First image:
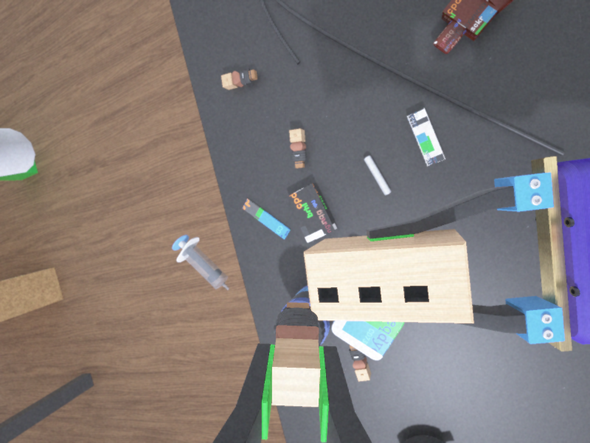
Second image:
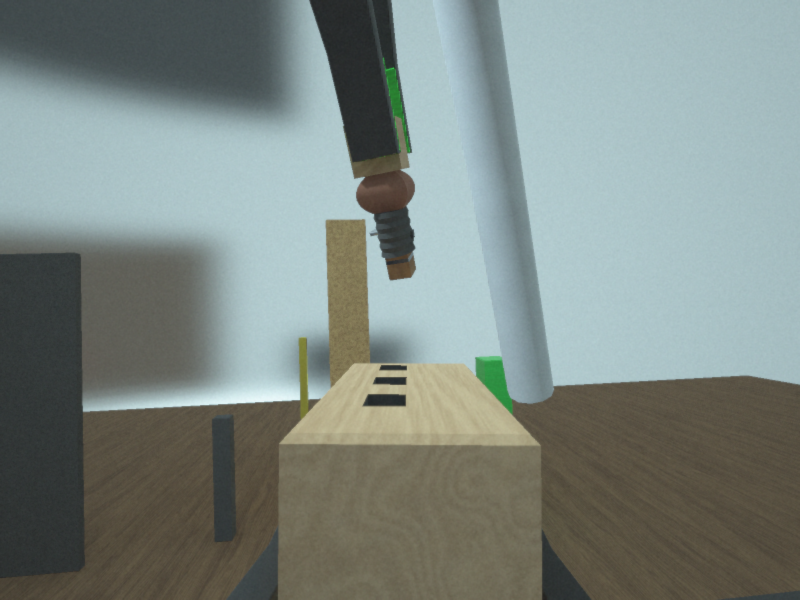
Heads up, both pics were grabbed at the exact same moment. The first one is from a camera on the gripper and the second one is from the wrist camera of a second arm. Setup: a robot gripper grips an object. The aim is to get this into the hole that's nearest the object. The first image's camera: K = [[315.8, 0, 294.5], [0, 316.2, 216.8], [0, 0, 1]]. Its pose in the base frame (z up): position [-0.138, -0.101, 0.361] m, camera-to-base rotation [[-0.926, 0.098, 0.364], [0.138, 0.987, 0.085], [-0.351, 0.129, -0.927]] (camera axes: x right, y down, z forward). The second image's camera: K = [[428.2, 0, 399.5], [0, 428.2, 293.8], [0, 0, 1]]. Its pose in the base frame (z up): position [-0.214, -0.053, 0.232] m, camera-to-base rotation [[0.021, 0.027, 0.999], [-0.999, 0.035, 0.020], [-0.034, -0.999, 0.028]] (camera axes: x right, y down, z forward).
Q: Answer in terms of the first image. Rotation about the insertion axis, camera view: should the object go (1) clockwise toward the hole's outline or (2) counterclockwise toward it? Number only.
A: 2
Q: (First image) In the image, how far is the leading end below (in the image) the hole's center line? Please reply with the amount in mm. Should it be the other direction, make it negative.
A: -1.9
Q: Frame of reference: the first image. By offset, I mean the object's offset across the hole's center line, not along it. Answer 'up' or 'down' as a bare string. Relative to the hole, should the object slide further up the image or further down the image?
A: down
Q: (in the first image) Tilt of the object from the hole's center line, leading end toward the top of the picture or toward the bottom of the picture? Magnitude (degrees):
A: Up, 8°
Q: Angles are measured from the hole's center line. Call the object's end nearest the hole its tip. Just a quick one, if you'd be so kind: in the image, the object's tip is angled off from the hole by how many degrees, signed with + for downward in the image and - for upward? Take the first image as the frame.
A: -8°
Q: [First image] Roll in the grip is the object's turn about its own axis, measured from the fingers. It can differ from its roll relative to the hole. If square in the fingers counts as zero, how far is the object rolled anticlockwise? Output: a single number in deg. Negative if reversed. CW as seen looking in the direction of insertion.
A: 0
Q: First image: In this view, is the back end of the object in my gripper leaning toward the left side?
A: No
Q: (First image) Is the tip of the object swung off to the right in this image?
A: No.
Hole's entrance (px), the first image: (328, 295)
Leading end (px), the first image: (298, 309)
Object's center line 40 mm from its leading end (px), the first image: (295, 379)
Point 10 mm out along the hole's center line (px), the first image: (322, 301)
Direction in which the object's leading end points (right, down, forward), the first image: [0.03, -0.24, 0.97]
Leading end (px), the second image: (403, 275)
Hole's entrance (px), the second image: (393, 367)
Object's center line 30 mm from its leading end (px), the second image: (382, 171)
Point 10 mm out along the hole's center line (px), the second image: (393, 332)
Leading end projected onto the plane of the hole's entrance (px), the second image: (403, 364)
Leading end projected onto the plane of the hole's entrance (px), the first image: (316, 289)
